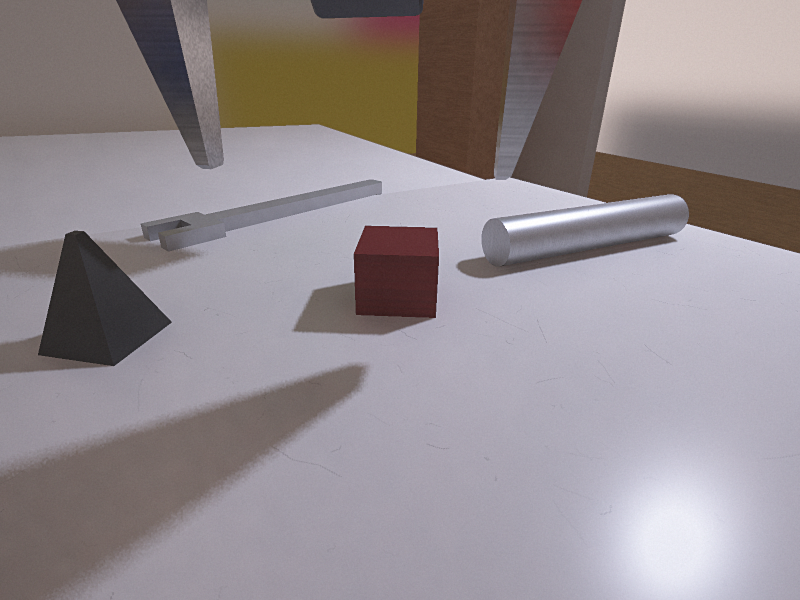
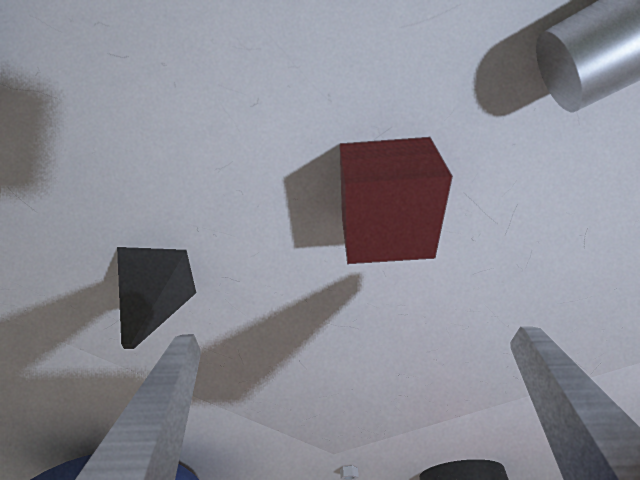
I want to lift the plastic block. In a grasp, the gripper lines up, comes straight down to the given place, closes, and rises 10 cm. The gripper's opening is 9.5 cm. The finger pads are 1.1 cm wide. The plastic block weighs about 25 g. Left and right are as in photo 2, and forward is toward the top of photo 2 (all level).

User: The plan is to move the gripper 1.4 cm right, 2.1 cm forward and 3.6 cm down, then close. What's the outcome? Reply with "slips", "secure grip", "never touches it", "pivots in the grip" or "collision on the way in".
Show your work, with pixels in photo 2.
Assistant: Open fingertips: (250, 211) and (533, 206)
Their height above the table: 2.0 cm
Way in: clear.
The fingers overlap it by 0.6 cm from their tips.
Width at the pads: 3.1 cm
Once gripped, the pads press on it head-on.
Weight: about 25 g
Center of mass: (388, 201), 0.2 cm horizontally from the middle of where it's gripped
The pads can hold that.
Answer: secure grip

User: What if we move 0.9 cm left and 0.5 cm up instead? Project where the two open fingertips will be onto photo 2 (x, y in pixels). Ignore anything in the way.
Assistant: (163, 357) and (492, 349)

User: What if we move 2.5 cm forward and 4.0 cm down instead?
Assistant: (207, 194) and (491, 189)

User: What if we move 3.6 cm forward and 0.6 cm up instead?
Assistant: (153, 273) and (585, 264)
